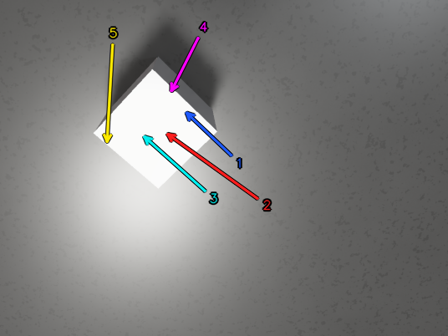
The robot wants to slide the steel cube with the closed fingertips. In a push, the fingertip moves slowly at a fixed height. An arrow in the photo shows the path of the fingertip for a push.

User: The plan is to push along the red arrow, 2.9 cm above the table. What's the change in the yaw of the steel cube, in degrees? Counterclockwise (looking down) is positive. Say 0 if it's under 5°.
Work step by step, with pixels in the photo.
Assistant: The push goes from (257, 198) to (167, 134).
In the photo, it goes mostly left.
The center of mass is at (158, 120). Projected to the push's height, it's at (156, 126).
The push's line passes through the center of mass.
Pushing left, through the center of mass, slides it with almost no turn.
Answer: 0
